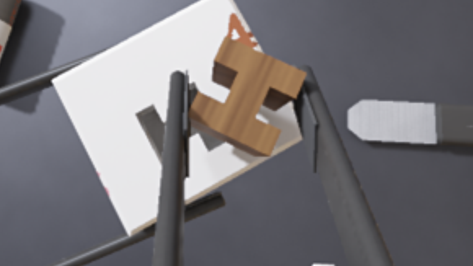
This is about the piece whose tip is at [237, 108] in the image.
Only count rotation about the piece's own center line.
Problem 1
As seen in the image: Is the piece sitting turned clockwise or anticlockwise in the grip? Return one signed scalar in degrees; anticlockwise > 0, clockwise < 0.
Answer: -28

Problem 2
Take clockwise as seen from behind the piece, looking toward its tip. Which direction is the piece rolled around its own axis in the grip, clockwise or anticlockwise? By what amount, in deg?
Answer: clockwise, 28°

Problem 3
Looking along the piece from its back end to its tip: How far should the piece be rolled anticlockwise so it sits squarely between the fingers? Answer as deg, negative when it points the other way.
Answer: +28

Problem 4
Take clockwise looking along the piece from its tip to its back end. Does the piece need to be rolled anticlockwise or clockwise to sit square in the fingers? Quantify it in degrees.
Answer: clockwise, 28°
